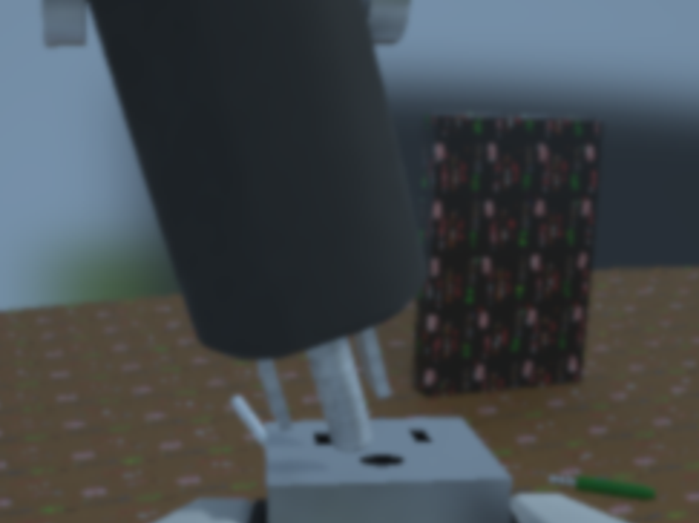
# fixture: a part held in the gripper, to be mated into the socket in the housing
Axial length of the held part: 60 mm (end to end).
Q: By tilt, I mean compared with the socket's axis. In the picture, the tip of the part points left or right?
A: right
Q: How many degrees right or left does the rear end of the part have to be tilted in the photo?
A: 13° right.
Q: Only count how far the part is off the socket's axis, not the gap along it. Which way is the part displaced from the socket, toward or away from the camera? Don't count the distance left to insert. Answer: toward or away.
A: toward
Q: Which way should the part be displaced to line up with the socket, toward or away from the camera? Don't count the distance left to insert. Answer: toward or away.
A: away
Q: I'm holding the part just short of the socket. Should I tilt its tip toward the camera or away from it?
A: Toward the camera.
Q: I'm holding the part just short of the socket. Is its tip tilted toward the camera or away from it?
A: Away from the camera.
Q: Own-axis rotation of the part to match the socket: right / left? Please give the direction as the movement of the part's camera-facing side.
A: Left
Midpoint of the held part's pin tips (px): (340, 422)
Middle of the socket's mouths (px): (376, 447)
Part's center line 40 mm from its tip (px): (251, 102)
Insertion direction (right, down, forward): [0.01, 0.97, 0.26]
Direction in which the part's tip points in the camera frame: [0.24, 0.83, 0.50]
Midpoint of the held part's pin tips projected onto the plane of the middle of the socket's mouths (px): (341, 454)
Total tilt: 21°
